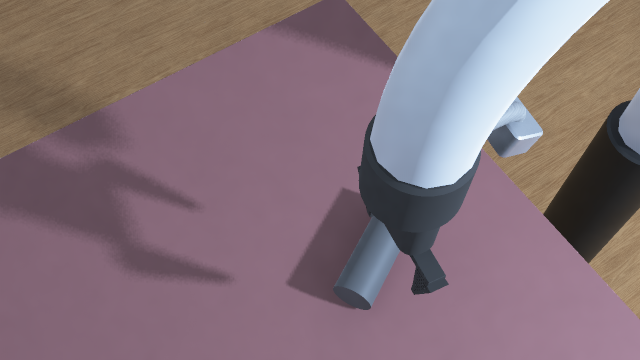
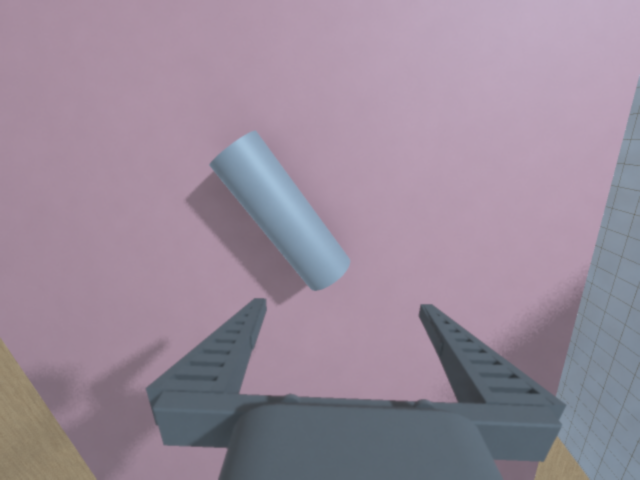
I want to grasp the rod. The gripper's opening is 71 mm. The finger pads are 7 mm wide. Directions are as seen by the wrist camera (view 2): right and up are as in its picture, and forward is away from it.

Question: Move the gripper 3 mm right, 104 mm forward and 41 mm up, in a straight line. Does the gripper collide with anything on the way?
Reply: Yes.
